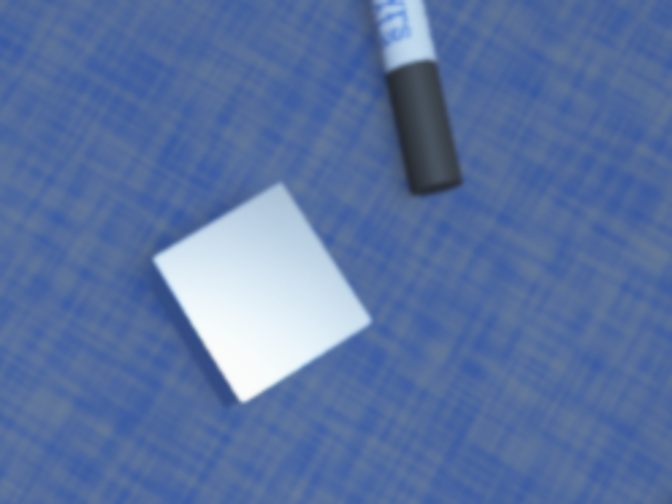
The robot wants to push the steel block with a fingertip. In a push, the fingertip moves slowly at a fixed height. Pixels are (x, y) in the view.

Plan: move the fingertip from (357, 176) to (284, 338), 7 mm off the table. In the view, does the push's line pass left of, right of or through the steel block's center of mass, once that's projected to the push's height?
Right of it

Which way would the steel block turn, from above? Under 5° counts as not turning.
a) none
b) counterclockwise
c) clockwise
c
